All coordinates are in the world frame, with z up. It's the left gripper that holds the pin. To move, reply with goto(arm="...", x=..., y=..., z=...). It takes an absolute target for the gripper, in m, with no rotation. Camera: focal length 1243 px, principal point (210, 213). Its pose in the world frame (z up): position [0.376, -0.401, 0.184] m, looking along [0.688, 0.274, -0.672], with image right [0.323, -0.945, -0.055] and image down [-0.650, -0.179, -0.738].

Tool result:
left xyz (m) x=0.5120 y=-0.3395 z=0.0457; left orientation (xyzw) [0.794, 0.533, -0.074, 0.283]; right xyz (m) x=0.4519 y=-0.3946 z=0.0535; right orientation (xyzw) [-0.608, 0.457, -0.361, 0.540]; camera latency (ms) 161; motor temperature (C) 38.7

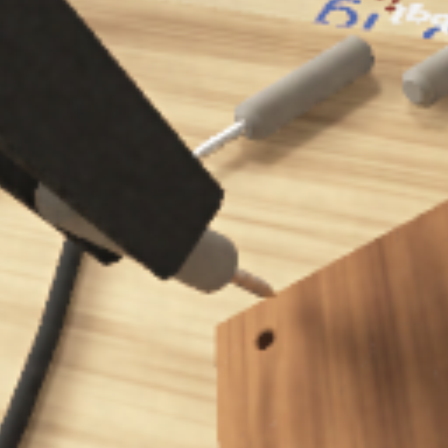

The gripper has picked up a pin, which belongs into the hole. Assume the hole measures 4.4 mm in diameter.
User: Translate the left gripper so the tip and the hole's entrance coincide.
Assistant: goto(arm="left", x=0.5055, y=-0.3392, z=0.0404)
